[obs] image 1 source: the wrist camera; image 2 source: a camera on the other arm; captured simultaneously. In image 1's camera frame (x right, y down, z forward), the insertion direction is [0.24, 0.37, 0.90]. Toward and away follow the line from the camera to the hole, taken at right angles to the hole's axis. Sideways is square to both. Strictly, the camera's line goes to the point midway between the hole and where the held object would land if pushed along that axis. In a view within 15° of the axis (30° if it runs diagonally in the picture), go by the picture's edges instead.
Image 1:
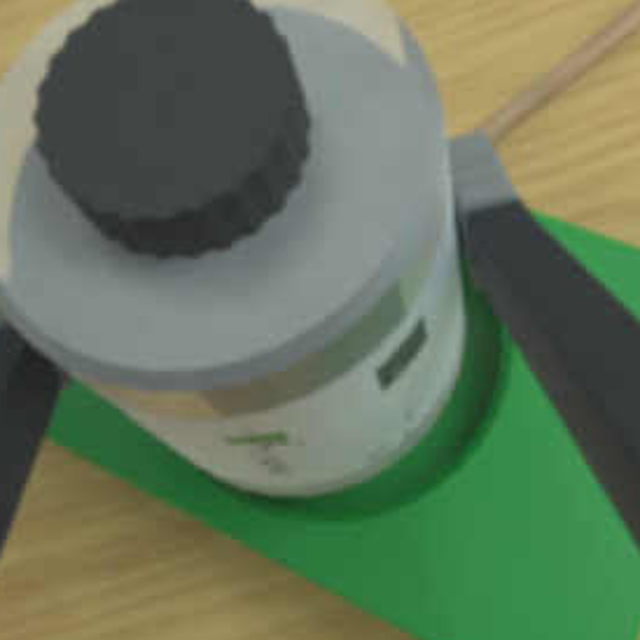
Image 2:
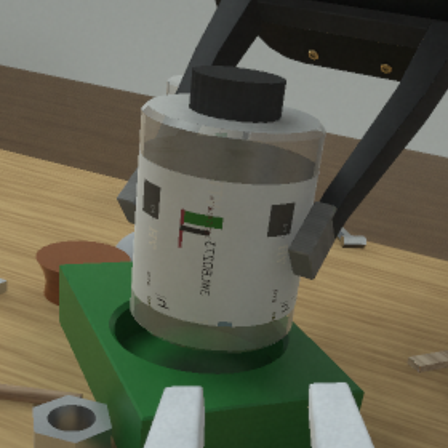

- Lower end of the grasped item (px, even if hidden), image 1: [296, 332]
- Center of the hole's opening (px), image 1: [325, 339]
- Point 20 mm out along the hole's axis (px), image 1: [308, 305]
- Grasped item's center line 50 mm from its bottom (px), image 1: [236, 228]
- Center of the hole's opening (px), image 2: [199, 328]
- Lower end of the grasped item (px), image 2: [211, 316]
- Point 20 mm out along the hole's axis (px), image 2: [204, 281]
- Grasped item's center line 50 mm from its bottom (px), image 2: [226, 189]
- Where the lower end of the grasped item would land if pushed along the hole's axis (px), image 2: [209, 332]
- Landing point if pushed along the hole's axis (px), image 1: [302, 343]
